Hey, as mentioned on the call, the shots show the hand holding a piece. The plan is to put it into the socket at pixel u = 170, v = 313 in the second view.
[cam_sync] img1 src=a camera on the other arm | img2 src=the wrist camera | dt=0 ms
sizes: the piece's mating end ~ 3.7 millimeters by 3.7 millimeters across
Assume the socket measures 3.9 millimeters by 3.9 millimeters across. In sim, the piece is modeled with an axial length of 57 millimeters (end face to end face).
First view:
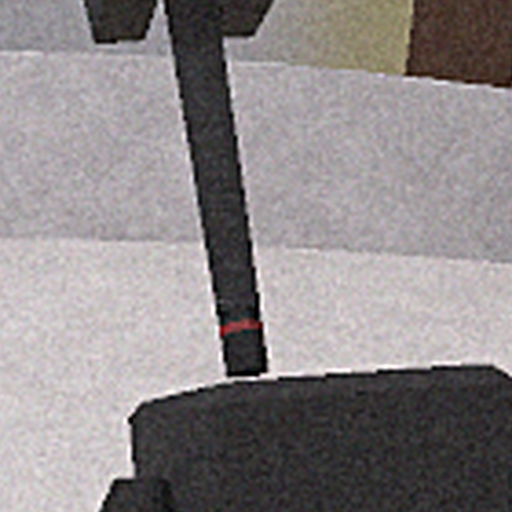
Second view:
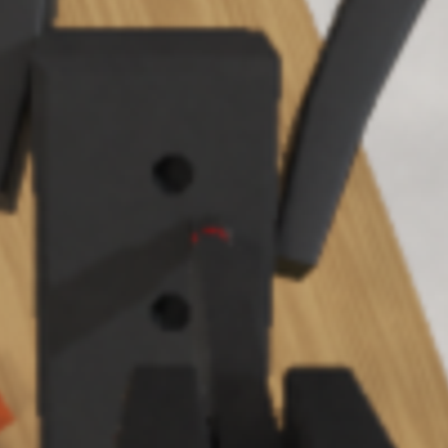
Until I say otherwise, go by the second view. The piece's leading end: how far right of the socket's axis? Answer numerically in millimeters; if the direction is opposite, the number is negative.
+4.7
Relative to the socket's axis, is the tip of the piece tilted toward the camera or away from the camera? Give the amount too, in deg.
toward, 10 degrees
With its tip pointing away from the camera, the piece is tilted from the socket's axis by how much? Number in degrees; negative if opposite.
-10
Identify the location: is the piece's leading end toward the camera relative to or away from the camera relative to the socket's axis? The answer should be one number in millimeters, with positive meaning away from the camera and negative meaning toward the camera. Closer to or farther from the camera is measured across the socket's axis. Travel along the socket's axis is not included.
-8.1
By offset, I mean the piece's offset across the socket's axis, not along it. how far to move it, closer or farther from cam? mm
farther, 8.1 mm
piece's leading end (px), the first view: (247, 373)
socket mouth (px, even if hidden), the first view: (263, 386)
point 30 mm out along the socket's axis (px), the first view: (233, 73)
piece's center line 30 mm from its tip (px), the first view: (199, 59)
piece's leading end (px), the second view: (208, 231)
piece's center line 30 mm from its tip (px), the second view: (232, 402)
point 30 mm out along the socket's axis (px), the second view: (181, 437)
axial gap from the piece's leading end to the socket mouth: 1.0 mm
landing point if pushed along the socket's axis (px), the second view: (208, 228)
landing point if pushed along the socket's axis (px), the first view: (248, 385)
